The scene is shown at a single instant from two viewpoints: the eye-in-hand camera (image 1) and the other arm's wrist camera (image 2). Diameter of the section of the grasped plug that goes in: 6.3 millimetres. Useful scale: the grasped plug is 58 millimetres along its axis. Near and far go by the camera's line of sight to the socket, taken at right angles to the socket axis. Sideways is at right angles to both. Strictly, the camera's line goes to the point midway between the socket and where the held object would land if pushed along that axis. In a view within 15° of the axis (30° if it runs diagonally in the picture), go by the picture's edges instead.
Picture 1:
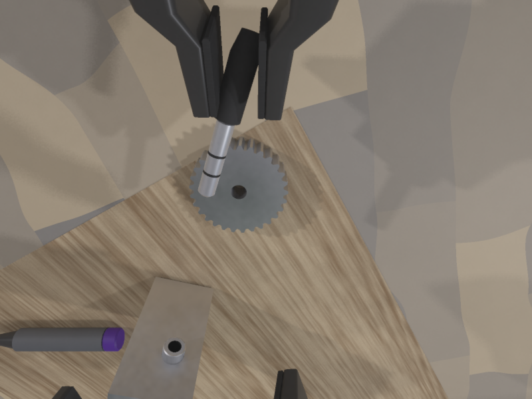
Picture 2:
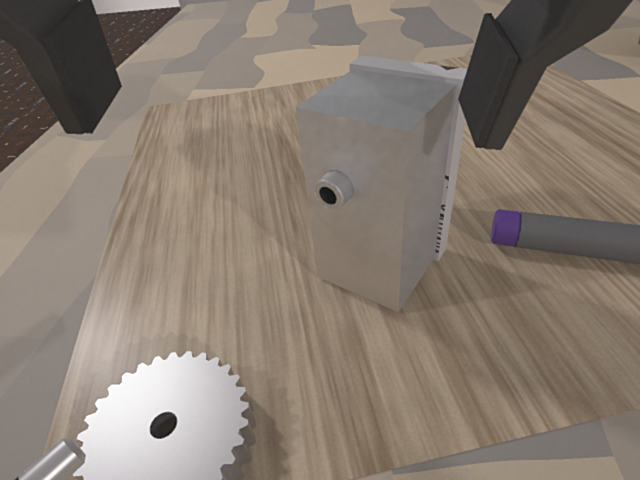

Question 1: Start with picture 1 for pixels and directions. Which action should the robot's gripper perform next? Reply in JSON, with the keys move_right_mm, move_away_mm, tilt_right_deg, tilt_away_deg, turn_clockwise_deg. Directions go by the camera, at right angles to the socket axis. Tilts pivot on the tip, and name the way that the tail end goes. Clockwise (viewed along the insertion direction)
{"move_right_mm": 1.0, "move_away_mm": -2.3, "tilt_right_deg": -3, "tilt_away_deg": 0, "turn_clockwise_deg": 0}
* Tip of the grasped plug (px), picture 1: [205, 193]
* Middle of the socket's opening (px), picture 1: [174, 346]
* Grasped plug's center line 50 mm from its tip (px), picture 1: [244, 58]
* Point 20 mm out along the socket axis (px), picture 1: [180, 319]
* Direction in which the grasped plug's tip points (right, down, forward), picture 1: [-0.32, 0.82, 0.48]
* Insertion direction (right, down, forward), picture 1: [-0.27, 0.83, 0.48]
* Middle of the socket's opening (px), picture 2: [327, 195]
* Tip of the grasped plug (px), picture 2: [78, 446]
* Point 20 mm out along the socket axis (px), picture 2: [288, 232]
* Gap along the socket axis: 8.76 cm
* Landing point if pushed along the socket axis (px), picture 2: [331, 202]
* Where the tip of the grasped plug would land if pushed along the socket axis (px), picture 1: [173, 342]
